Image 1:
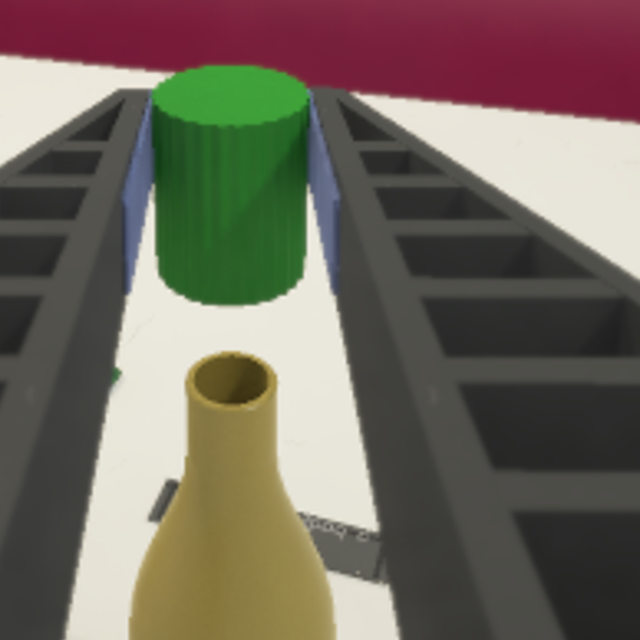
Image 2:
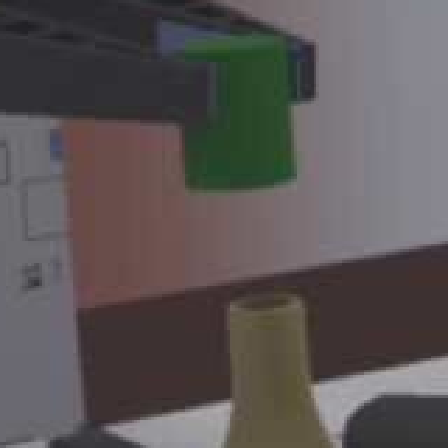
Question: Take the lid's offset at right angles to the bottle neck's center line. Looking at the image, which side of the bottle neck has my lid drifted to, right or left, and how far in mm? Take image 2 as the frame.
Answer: Left, 3 mm
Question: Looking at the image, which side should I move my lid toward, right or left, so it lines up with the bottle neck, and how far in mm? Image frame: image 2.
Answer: Right, 3 mm
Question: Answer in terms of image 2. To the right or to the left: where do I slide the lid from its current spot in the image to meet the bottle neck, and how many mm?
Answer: To the right, 3 mm
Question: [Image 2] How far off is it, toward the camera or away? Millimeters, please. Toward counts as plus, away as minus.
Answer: -3 mm
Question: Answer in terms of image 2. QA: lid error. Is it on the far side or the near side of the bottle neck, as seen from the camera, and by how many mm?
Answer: Far side, 3 mm
